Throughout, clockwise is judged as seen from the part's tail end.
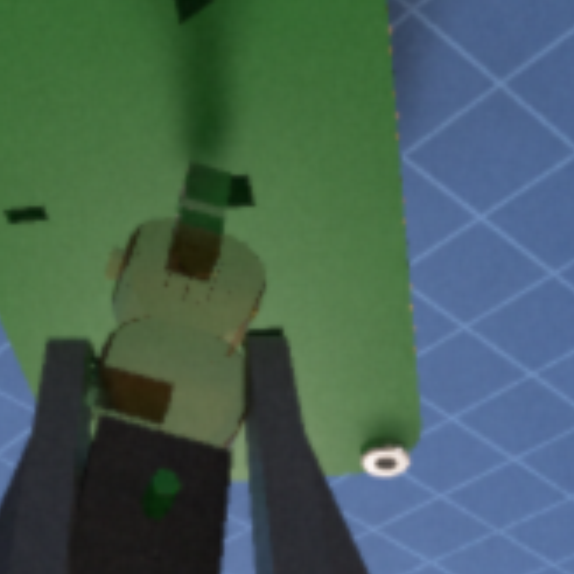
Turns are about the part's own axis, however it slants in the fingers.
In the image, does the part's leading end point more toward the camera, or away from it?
Away
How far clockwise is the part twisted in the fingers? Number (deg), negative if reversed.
14
